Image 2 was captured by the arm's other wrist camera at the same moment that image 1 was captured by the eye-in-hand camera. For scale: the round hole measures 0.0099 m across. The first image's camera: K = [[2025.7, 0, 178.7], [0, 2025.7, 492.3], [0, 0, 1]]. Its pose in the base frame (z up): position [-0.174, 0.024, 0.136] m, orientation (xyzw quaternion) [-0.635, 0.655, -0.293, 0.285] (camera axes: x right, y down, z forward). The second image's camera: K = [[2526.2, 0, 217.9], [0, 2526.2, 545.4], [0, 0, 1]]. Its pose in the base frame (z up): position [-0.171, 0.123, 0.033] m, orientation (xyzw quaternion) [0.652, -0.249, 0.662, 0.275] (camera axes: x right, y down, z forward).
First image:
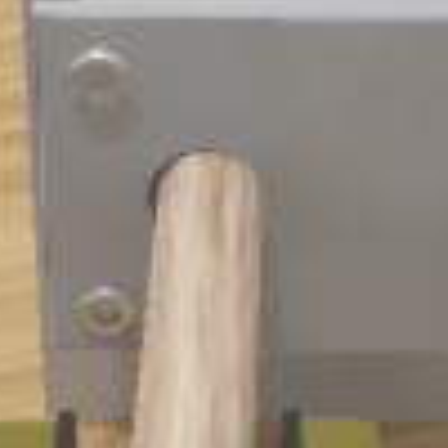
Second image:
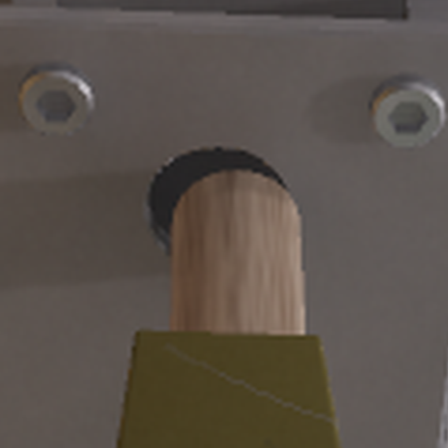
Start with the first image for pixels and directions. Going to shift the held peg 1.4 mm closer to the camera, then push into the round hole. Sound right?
No. That move goes the wrong way. Move the held peg 1.4 mm farther from the camera. Then slide it straight in.
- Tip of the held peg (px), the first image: [210, 196]
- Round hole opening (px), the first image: [205, 201]
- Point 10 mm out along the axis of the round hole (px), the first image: [204, 267]
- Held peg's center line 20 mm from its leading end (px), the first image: [200, 335]
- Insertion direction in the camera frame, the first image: [0.02, -0.67, 0.75]
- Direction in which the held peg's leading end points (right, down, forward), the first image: [0.05, -0.66, 0.75]
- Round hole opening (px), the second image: [216, 209]
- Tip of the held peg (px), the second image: [235, 225]
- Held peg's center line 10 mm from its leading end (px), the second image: [237, 303]
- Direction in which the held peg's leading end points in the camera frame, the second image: [0.00, -0.63, 0.78]
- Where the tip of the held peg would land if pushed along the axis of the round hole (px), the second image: [235, 215]
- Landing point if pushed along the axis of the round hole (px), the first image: [210, 188]
